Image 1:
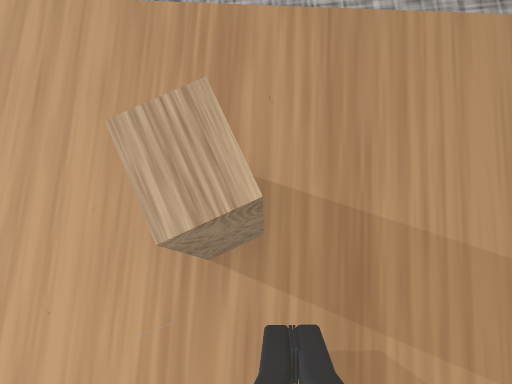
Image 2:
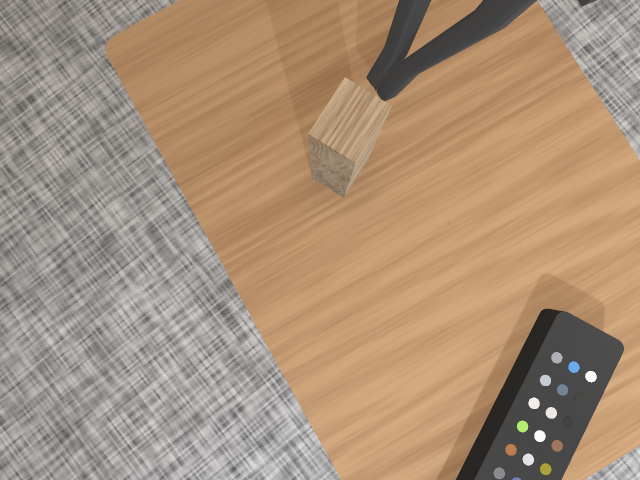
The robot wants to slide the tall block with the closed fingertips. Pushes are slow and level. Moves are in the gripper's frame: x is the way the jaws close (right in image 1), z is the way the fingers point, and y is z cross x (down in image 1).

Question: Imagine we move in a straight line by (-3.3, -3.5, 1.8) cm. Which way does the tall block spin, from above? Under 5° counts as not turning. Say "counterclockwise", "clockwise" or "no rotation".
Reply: clockwise

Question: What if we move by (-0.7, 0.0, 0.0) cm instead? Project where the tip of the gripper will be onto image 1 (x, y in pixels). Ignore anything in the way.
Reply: (274, 341)

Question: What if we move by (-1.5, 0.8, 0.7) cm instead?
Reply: (252, 348)
